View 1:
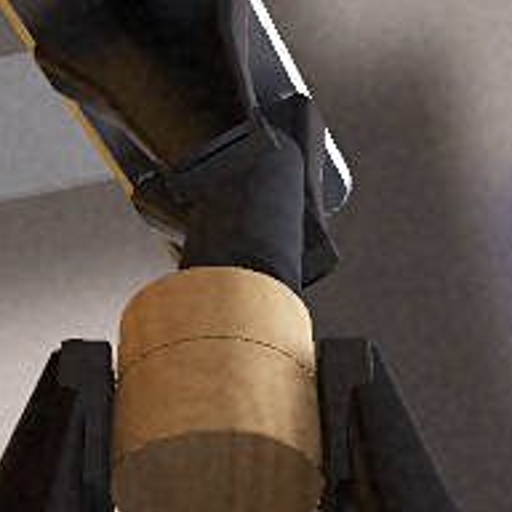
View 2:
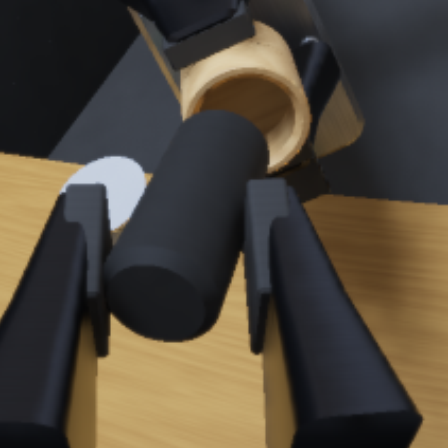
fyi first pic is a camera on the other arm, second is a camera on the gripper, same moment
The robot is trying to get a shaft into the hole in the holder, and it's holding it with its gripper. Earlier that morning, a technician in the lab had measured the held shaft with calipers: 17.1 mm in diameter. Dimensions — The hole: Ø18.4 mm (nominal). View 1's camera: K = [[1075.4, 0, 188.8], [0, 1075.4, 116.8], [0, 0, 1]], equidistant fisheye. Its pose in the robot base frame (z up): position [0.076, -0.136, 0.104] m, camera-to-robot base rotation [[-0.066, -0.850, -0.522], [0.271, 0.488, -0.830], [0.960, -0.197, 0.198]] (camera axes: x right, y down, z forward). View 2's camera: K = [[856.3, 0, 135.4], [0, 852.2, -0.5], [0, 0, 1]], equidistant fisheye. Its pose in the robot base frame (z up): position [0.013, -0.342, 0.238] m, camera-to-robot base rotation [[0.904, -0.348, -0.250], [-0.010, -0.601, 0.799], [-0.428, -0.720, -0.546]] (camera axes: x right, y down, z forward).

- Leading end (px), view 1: (236, 296)
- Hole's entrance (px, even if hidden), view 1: (215, 331)
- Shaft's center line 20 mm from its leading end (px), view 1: (245, 226)
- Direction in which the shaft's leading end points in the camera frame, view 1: [-0.11, 0.38, -0.92]
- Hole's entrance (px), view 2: (247, 124)
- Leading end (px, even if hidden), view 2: (222, 148)
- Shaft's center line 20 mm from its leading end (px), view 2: (195, 212)
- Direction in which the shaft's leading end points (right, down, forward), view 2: [0.30, -0.35, 0.89]
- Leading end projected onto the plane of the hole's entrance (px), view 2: (219, 121)
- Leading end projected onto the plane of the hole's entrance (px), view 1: (238, 353)
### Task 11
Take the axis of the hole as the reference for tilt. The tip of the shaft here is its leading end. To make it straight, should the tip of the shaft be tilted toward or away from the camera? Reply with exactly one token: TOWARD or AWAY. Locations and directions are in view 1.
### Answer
AWAY
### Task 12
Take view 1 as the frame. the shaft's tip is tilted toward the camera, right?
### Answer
yes
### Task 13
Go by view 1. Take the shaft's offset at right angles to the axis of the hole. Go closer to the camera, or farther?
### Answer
Closer.
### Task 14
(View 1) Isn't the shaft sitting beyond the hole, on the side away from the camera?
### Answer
Yes
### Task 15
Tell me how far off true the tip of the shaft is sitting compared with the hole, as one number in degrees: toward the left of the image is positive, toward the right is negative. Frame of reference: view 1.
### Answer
5°
